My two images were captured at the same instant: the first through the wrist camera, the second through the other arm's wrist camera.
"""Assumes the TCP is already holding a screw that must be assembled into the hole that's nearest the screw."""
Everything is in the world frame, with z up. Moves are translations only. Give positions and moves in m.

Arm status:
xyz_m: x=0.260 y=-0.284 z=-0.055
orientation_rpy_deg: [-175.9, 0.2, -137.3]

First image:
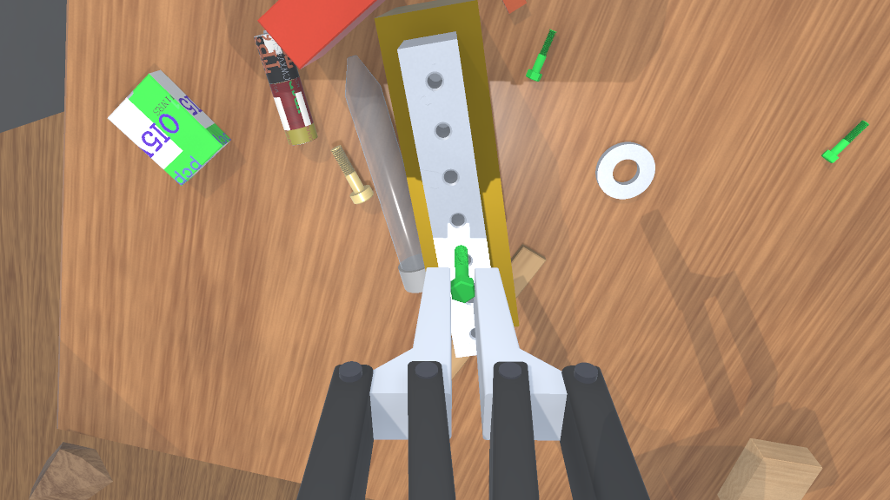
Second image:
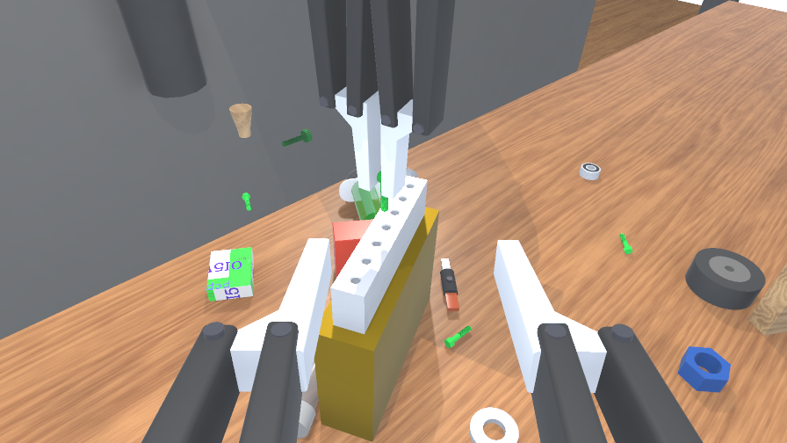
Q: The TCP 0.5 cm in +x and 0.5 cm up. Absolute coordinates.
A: x=0.265 y=-0.284 z=-0.050
